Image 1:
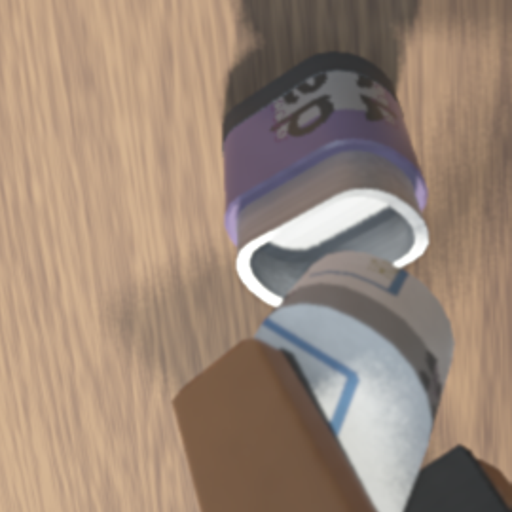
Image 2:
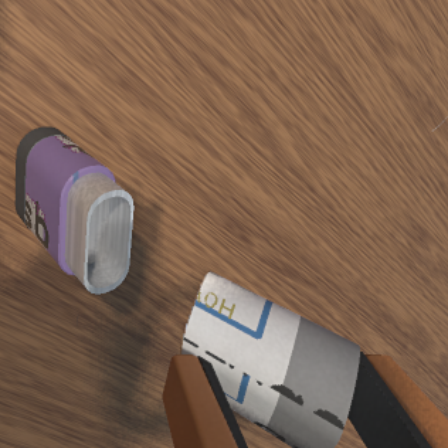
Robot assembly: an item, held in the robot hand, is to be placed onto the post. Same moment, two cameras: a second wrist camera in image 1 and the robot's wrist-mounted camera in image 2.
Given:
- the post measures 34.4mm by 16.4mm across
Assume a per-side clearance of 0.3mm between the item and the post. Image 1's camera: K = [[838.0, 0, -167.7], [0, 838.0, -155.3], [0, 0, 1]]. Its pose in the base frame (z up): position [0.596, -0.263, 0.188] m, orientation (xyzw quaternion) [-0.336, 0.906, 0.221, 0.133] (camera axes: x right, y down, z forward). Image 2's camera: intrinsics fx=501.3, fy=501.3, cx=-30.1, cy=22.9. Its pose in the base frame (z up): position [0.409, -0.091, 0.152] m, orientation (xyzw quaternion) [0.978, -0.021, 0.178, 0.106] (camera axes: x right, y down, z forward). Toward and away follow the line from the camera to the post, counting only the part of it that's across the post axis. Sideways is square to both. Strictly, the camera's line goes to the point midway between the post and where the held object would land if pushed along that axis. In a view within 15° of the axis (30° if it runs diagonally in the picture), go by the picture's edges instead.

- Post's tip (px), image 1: [328, 252]
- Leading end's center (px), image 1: [352, 377]
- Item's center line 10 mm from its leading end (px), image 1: [338, 402]
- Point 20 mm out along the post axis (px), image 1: [343, 342]
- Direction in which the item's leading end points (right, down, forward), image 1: [0.65, 0.13, 0.75]
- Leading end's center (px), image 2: [195, 325]
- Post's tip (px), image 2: [108, 243]
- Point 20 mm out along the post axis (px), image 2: [155, 288]
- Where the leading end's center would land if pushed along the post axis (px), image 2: [117, 249]
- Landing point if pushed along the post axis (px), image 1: [326, 231]
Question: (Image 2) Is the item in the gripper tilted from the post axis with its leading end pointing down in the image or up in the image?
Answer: Down
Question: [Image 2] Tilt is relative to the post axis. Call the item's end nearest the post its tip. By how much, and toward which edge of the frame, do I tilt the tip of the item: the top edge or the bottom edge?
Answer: 18° toward the top edge
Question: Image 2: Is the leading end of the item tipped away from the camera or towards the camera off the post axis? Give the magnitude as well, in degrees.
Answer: 25 deg towards
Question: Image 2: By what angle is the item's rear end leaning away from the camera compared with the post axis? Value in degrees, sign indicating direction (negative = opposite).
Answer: 25
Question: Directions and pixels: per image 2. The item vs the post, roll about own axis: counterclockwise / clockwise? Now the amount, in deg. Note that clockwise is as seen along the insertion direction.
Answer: 30 deg counterclockwise
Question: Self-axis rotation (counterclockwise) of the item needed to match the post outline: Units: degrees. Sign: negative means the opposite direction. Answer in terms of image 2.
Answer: -30
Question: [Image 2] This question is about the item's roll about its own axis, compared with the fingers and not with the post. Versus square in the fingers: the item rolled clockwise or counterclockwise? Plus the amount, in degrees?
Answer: 25 deg counterclockwise
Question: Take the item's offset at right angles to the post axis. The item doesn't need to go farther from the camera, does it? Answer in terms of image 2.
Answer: No, it doesn't.
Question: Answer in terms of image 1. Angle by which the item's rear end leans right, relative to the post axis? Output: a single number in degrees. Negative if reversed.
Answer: -12
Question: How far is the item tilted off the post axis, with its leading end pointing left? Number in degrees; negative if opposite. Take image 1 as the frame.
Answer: -12
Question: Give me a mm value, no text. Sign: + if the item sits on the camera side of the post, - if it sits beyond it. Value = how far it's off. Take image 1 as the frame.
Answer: 4.5
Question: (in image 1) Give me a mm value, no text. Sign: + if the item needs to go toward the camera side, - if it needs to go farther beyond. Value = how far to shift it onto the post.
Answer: -4.5
